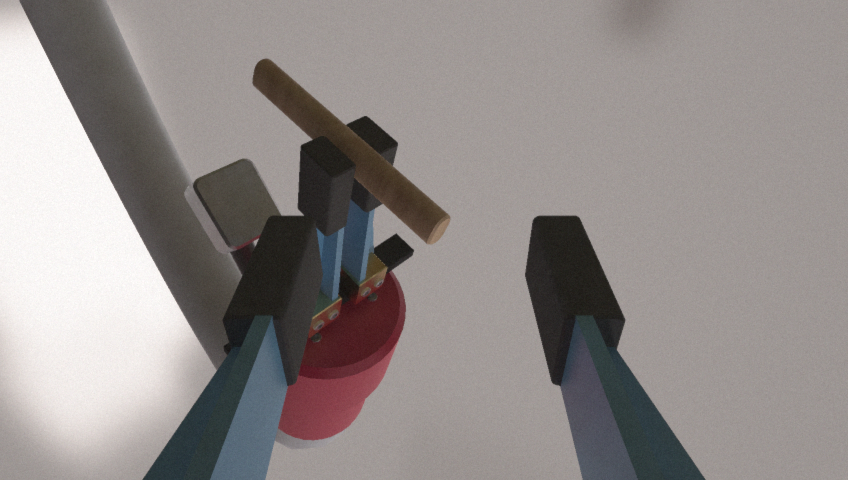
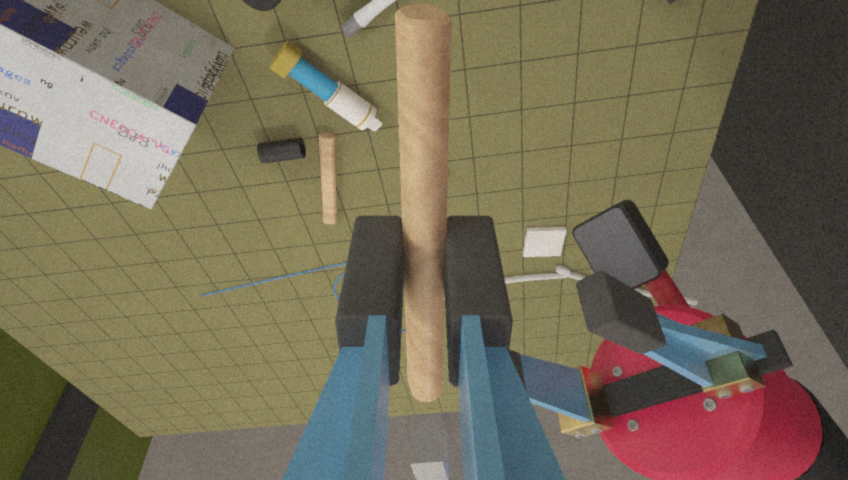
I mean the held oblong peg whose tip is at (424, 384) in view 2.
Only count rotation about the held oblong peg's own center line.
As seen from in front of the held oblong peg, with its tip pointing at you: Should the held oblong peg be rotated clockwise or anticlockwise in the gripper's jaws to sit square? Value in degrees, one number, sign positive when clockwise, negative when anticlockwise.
-14
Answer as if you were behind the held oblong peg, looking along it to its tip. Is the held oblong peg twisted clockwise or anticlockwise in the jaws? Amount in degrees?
Anticlockwise, 14 degrees
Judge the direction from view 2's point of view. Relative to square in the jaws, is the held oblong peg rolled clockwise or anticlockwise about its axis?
Anticlockwise
